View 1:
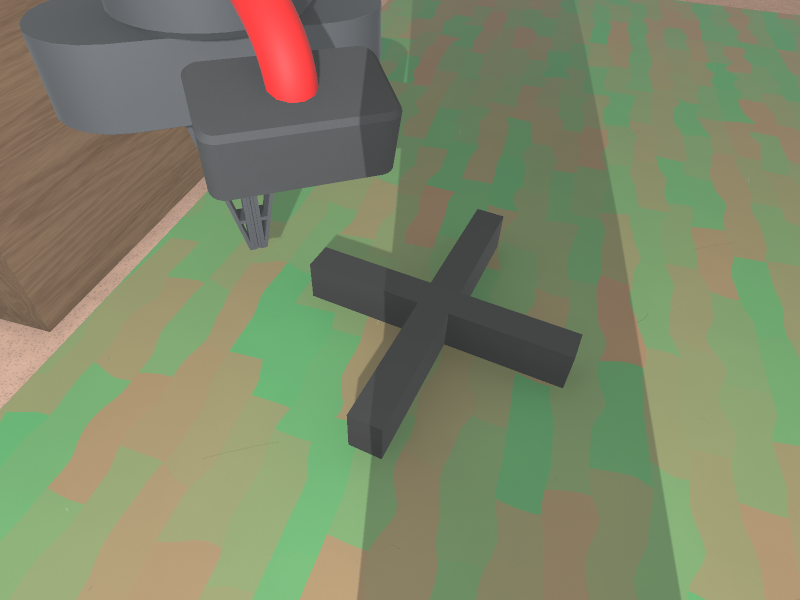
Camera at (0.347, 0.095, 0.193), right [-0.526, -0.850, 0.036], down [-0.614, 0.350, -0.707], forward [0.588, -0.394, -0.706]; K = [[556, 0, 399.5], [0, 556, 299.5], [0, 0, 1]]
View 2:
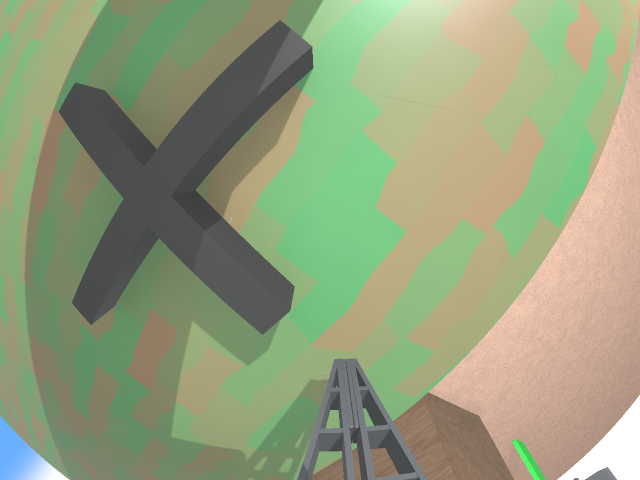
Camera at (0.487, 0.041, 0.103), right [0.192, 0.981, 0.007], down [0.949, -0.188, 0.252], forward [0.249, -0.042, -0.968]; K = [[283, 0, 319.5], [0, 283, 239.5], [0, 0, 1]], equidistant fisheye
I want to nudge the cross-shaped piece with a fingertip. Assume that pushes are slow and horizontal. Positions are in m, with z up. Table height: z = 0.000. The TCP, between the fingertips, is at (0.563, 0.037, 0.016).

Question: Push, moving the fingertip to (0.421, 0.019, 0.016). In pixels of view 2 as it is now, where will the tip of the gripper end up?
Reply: (218, 4)

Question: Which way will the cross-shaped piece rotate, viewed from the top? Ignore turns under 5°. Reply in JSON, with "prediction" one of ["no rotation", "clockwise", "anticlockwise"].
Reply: {"prediction": "anticlockwise"}
